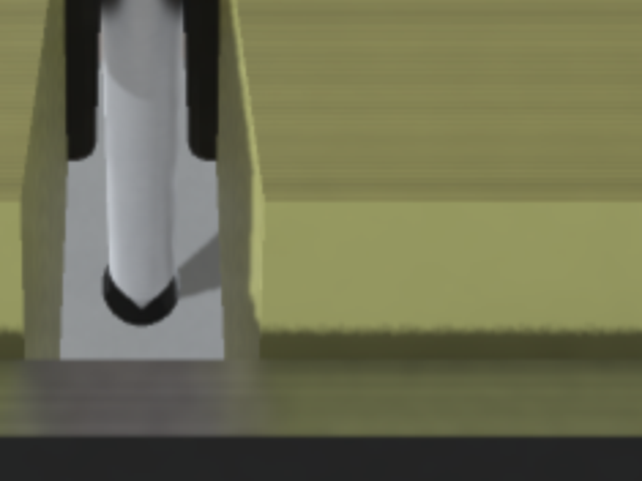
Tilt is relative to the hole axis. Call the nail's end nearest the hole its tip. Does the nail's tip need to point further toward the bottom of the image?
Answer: No
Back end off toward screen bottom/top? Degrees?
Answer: Toward screen top, 17°
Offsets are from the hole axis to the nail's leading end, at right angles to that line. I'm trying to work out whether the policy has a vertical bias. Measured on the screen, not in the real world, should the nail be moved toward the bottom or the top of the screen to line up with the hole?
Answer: Top
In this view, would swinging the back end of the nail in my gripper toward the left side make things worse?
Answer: Yes
